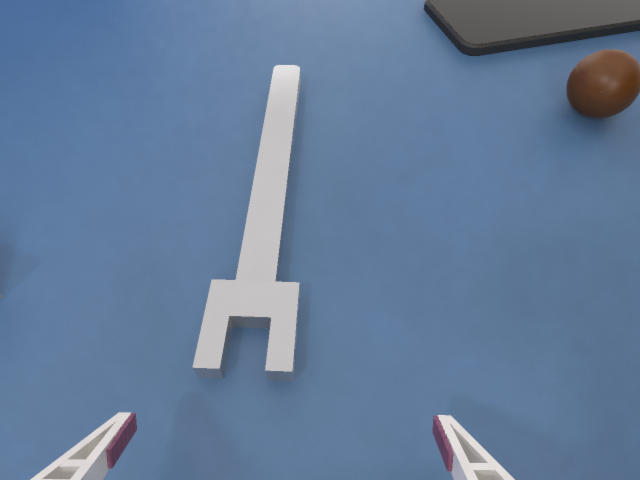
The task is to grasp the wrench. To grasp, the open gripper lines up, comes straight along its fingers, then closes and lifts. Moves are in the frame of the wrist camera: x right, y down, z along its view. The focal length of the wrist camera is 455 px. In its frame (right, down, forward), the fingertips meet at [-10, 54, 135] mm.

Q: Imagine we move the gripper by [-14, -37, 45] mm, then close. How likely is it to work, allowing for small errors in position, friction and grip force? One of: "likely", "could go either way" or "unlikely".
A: could go either way

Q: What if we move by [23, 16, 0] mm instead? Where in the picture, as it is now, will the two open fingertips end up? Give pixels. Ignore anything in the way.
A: [213, 475] and [509, 478]

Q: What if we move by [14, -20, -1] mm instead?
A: [182, 355] and [480, 358]
